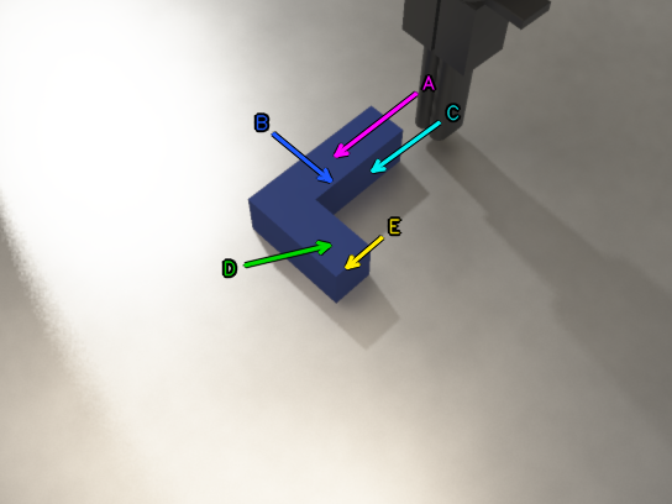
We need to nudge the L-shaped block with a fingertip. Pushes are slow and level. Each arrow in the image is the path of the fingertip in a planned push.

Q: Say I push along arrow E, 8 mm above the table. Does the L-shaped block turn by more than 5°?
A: Yes
